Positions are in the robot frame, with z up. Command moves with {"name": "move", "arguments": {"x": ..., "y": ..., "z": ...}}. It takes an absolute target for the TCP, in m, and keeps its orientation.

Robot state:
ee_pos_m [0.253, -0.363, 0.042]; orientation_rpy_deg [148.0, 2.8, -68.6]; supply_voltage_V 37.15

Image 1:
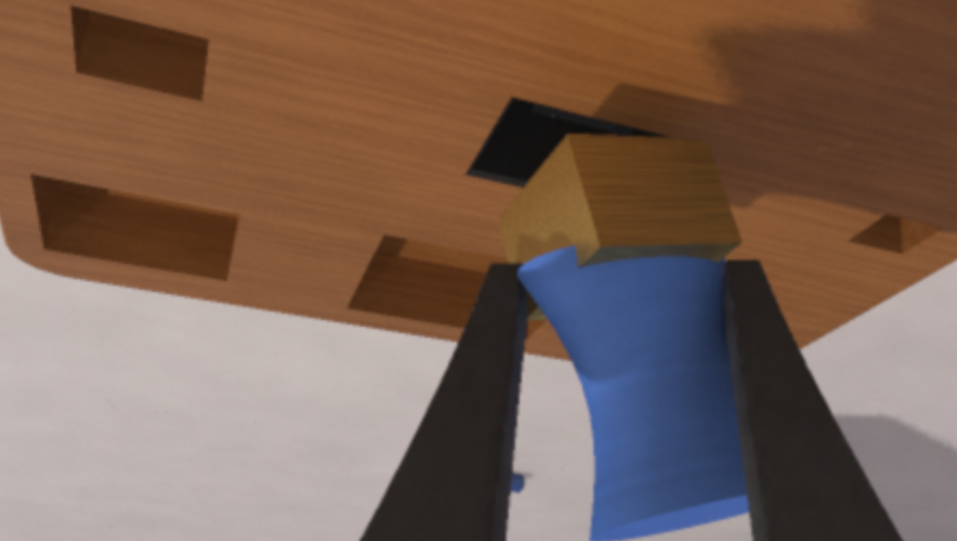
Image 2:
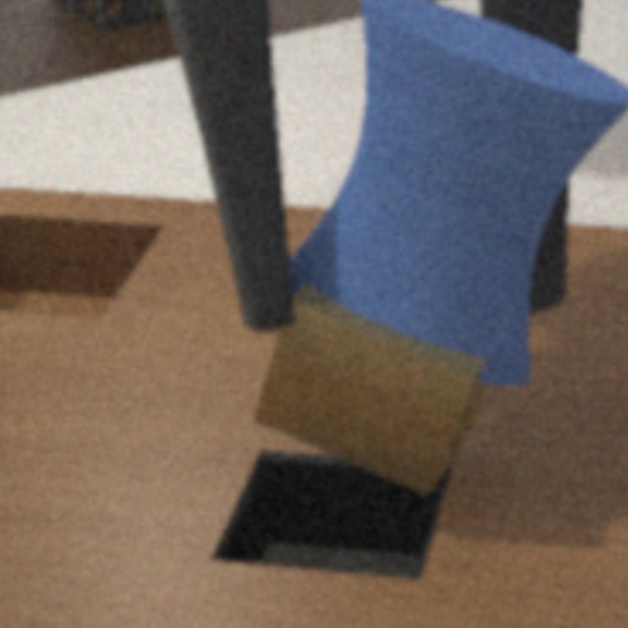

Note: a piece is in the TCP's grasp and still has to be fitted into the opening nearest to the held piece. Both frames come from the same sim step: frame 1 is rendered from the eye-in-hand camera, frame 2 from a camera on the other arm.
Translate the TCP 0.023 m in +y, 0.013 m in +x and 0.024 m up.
{"name": "move", "arguments": {"x": 0.266, "y": -0.340, "z": 0.066}}

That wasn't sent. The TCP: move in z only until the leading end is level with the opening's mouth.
{"name": "move", "arguments": {"x": 0.253, "y": -0.363, "z": 0.034}}

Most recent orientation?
[148.0, 2.8, -68.6]
